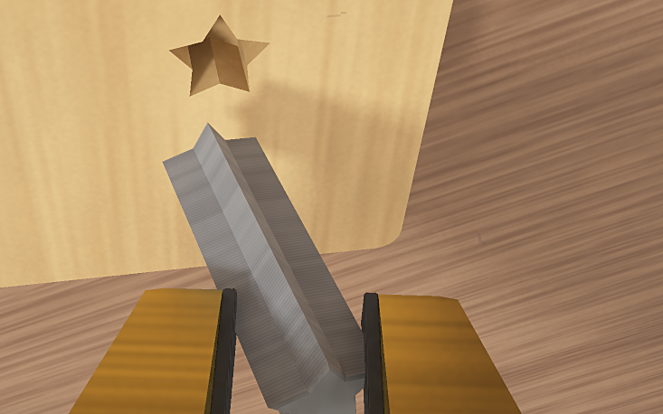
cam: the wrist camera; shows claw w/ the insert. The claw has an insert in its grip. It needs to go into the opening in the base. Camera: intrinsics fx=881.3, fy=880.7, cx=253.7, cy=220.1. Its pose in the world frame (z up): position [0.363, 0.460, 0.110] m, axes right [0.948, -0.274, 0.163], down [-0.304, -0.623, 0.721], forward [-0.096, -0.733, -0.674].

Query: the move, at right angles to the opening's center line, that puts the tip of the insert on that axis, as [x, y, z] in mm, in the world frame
[4.0, 3.1, 0.0]

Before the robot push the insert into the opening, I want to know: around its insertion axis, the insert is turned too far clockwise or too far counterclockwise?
Too far counterclockwise

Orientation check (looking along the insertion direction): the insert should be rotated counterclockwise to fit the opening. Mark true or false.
False

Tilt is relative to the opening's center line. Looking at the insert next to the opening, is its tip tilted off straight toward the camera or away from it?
Its tip is tilted off toward the camera.

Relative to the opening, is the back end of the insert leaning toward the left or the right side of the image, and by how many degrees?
Toward the right side, 11 degrees

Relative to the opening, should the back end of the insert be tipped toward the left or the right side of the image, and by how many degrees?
Toward the left side, 11 degrees

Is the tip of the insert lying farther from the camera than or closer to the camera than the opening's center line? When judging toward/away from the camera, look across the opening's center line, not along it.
farther

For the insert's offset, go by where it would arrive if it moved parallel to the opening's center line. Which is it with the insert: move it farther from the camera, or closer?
Move it closer to the camera, 3.7 mm.

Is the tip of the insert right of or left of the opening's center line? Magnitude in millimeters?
3.5 mm left

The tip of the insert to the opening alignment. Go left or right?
right

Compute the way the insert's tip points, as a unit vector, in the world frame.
[-0.18, 0.06, -0.98]

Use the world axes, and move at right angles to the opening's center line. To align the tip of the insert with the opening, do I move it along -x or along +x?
+x

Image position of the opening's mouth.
[219, 60]

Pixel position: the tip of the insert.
[209, 158]

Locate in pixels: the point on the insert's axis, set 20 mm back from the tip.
[273, 291]

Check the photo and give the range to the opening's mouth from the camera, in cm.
10.7 cm

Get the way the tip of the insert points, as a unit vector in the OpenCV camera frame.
[-0.35, -0.69, 0.63]

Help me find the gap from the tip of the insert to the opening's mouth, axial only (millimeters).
12.5

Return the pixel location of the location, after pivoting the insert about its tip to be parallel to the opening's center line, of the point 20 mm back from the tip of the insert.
[236, 297]

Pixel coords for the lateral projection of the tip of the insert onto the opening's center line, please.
[235, 128]

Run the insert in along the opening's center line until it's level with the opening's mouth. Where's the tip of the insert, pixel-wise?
[196, 89]

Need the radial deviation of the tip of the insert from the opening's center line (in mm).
5.1
